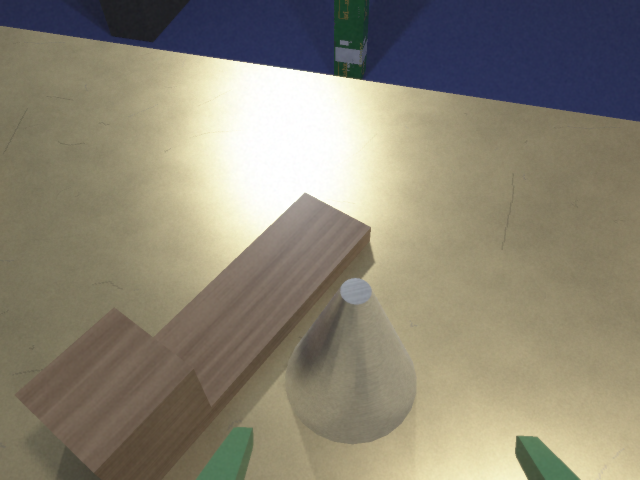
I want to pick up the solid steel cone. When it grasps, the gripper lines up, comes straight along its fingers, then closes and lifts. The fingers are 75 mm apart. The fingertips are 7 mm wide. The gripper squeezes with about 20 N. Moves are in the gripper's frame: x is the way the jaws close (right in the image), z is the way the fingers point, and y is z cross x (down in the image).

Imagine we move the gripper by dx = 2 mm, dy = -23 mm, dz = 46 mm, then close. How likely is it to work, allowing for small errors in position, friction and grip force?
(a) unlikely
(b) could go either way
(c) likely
b
